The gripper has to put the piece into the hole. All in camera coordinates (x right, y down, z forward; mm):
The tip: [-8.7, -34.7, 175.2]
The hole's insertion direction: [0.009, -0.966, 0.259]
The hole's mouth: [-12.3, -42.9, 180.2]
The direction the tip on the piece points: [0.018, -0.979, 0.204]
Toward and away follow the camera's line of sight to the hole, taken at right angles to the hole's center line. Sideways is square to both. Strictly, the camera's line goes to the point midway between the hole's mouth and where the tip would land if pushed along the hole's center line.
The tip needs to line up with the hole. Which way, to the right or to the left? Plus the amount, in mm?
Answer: 3.5 mm left

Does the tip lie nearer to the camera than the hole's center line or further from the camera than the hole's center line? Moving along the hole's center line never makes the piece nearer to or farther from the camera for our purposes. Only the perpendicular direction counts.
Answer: nearer

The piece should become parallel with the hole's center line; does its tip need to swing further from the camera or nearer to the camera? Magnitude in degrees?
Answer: 3 degrees further
